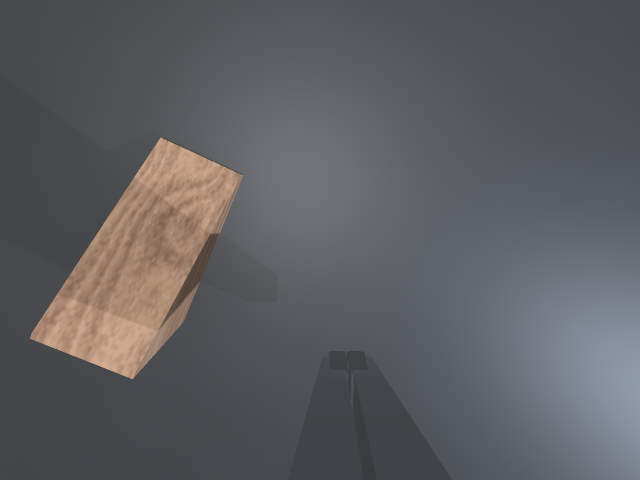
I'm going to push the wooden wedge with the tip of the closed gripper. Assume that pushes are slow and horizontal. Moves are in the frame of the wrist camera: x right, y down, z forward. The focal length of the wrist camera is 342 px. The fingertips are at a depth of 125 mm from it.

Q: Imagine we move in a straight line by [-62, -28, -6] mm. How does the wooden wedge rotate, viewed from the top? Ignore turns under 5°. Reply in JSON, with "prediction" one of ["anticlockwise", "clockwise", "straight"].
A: {"prediction": "straight"}

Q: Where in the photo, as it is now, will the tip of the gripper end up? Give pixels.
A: [169, 292]

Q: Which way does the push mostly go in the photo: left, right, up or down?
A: left

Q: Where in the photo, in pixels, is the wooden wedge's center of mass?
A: [149, 266]

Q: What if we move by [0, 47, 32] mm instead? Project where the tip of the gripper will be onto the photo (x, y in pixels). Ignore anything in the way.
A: [340, 442]

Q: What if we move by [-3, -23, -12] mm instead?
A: [339, 308]
